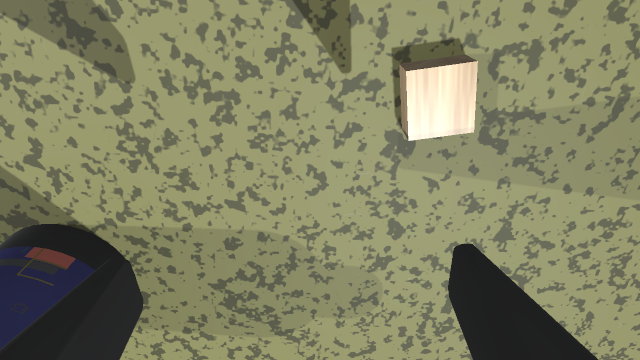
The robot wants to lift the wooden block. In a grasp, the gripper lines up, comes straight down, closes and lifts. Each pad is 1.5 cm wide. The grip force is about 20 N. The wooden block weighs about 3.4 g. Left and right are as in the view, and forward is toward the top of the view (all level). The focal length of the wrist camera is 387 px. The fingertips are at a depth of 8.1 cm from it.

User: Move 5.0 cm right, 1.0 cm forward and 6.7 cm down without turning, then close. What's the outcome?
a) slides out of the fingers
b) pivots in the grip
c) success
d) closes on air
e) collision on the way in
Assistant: c

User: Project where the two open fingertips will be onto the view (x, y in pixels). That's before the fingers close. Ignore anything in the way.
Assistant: [349, 125] and [537, 116]

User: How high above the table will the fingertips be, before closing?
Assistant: 0.2 cm

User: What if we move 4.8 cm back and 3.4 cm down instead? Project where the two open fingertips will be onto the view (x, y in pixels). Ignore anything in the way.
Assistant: [207, 317] and [398, 310]
